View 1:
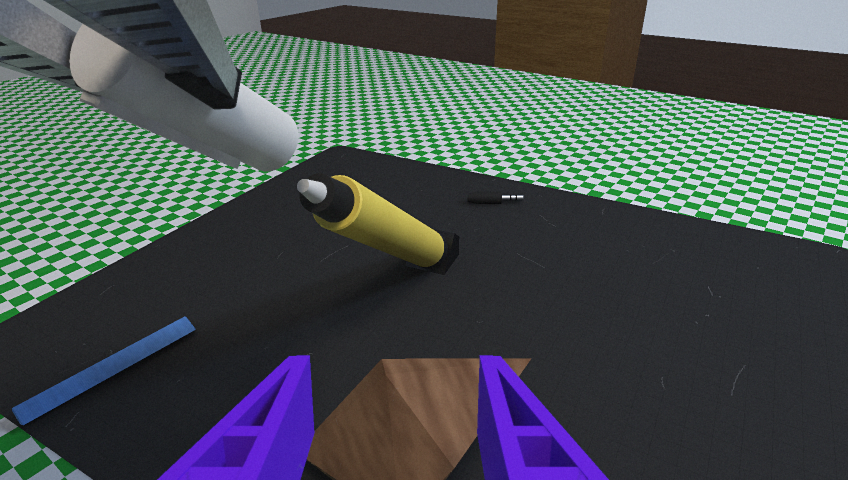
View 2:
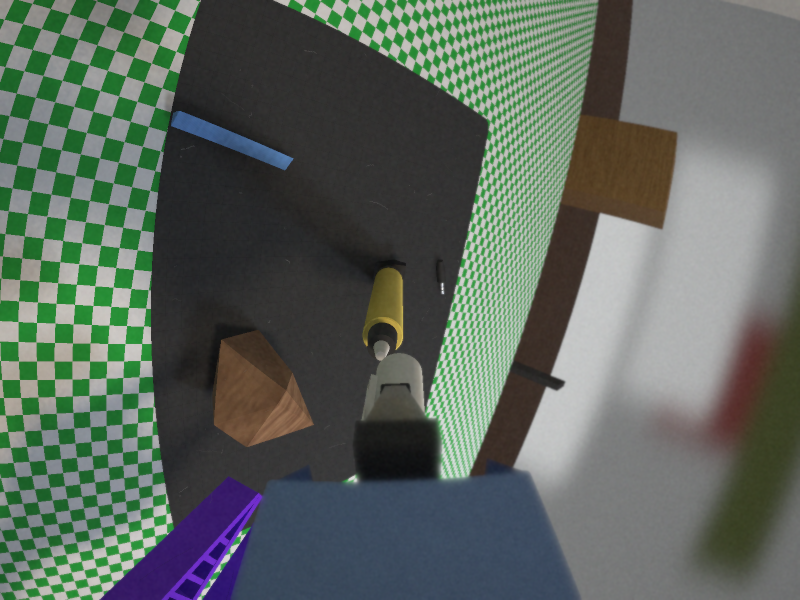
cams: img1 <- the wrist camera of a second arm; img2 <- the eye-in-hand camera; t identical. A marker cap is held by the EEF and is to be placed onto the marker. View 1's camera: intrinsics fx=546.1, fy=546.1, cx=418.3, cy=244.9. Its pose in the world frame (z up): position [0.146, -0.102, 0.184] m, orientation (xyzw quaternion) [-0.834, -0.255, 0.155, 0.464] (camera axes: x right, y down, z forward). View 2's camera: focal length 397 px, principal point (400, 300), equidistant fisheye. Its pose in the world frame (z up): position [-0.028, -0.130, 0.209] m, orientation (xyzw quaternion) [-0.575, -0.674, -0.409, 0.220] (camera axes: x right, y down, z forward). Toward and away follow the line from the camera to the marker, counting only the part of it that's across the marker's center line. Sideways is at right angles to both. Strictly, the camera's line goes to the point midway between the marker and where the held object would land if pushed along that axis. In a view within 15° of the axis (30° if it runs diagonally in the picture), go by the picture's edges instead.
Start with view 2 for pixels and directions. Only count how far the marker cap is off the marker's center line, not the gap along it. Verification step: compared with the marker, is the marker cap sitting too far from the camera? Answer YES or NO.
NO
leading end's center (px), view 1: (271, 141)
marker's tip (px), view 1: (303, 185)
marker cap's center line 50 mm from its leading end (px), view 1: (124, 59)
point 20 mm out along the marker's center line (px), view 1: (264, 166)
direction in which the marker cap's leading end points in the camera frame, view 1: [0.34, 0.15, 0.93]
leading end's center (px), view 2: (399, 373)
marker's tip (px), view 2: (380, 356)
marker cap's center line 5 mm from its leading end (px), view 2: (399, 379)
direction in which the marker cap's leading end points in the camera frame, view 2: [0.02, -0.32, 0.95]
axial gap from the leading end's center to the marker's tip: 17.3 mm
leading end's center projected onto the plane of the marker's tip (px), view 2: (399, 353)
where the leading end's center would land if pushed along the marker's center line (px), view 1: (303, 160)
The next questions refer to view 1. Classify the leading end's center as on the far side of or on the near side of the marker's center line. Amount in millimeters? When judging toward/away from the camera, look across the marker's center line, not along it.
far side, 4.3 mm
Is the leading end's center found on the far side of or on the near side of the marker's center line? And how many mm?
far side, 4.3 mm
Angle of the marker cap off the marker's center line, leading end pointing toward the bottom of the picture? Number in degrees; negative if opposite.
-1
